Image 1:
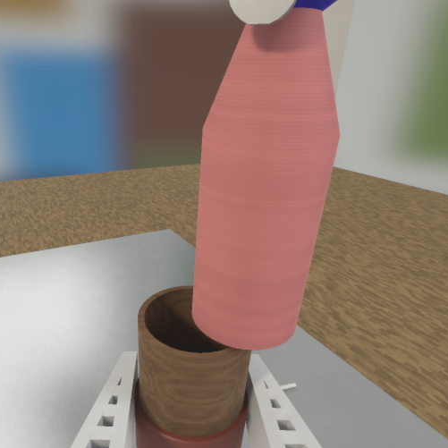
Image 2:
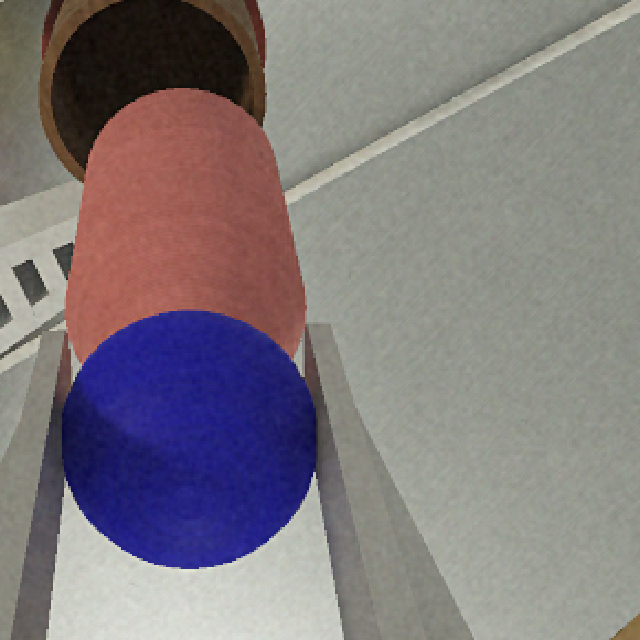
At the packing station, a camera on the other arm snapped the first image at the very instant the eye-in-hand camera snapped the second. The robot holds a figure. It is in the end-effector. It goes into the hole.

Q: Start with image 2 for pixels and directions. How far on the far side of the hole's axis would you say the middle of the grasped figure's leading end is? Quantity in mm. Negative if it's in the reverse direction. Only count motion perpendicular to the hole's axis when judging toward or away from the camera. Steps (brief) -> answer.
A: Image 2: leading end at (182, 182), hole at (152, 99)
Image 1: leading end at (242, 316), hole at (195, 316)
Let g be the gap along the axis, d the offset away from image 2's camera, and s the offset to the right in image 2
s ≈ 3.8 mm
In image 2 it looks 10.4 mm out along the axis: 0.26 g + 0.97 d - 0.04 s = 10.4
In image 1 it looks 1.0 mm out along the axis: 0.8 g - 0.18 d + 0.57 s = 1.0
Solving: g = 0.9 mm, d = 10.6 mm
So: 10.6
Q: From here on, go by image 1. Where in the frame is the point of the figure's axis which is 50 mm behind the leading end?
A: (274, 92)
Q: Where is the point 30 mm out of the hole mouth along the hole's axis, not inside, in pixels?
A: (203, 201)
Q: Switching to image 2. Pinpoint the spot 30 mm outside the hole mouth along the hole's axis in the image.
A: (149, 170)
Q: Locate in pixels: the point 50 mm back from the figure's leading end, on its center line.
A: (186, 338)
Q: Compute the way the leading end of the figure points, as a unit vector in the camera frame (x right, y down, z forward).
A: [-0.01, -0.43, 0.90]
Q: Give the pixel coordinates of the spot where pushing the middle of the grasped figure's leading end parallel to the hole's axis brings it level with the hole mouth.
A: (182, 180)
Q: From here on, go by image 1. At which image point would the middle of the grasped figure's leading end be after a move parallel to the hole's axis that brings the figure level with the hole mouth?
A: (242, 319)
